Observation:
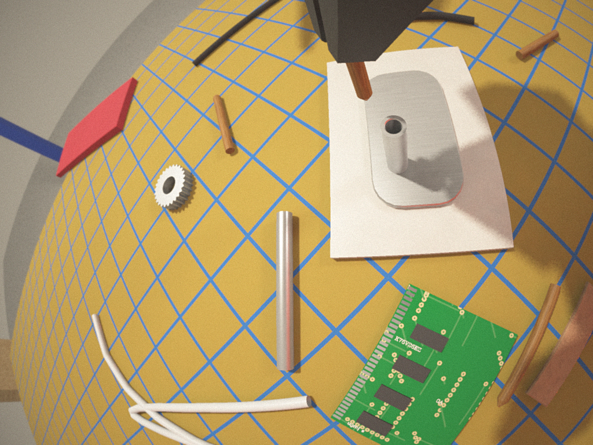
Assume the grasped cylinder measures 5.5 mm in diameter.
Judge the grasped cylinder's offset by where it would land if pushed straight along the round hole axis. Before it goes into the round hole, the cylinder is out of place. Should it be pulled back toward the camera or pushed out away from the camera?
Pulled back
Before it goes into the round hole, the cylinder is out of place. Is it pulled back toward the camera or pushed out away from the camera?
Pushed out
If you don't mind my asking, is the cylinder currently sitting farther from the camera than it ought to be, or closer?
farther
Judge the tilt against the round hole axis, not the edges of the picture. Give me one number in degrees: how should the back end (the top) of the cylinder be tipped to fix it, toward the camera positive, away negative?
+3°
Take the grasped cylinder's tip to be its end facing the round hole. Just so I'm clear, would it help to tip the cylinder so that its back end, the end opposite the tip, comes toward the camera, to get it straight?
Yes
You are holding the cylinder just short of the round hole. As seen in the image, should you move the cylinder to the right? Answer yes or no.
Yes
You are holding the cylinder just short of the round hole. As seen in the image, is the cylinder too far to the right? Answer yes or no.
No
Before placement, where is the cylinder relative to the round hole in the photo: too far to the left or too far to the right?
It's too far to the left.
